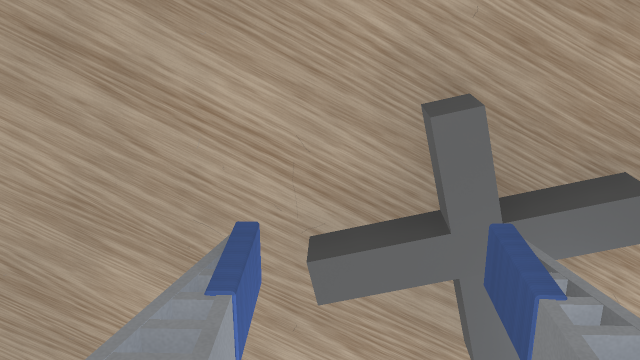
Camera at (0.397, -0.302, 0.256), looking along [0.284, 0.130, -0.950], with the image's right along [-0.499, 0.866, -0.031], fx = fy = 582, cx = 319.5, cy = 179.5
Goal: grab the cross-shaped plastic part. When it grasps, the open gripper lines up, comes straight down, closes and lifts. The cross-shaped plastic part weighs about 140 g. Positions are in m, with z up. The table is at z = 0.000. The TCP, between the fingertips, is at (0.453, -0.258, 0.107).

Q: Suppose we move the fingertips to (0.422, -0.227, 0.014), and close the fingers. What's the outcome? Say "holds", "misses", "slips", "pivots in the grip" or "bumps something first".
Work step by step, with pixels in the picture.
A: Open fingertips: (386, 136) and (535, 136)
Their height above the table: 0.014 m
Way in: clear.
The fingers overlap it by 0.014 m from their tips.
Width at the pads: 0.025 m
Once gripped, the pads press on it head-on.
Weight: about 140 g
Center of mass: (473, 238), 0.048 m horizontally from the middle of where it's gripped
The pads can hold that.
Answer: holds

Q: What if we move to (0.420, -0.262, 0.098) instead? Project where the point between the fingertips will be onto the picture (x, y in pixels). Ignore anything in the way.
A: (420, 141)

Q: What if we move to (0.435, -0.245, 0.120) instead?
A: (457, 243)

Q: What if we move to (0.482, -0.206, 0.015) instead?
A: (425, 270)

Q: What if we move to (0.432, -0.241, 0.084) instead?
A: (450, 195)
